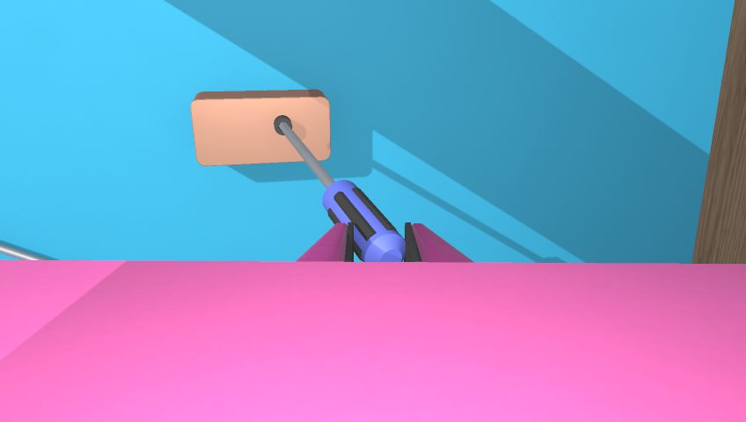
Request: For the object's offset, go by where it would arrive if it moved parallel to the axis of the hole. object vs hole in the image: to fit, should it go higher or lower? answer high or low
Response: low

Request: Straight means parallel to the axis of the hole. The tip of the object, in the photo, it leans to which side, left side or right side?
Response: left

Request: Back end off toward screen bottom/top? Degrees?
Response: Toward screen bottom, 6.6°

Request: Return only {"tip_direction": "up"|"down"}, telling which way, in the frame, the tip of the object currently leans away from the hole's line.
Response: {"tip_direction": "up"}
